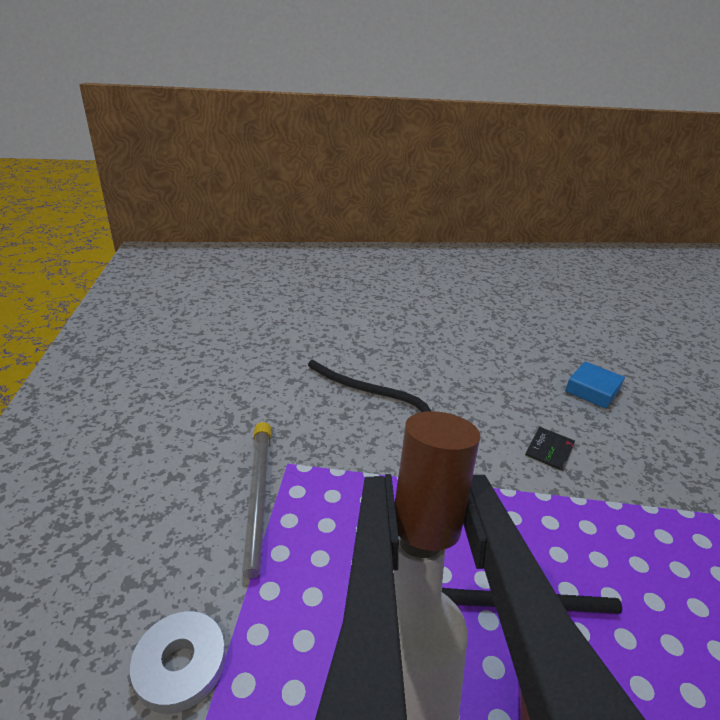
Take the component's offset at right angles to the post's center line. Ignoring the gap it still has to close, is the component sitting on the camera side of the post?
Yes

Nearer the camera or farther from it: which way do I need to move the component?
Farther from it.

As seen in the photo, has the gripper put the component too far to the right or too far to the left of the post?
It has put it too far to the right.

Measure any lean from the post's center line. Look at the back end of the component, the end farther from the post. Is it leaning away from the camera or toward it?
Toward it

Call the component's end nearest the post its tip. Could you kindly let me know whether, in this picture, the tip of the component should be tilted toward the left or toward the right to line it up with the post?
The tip should be tilted toward the right.
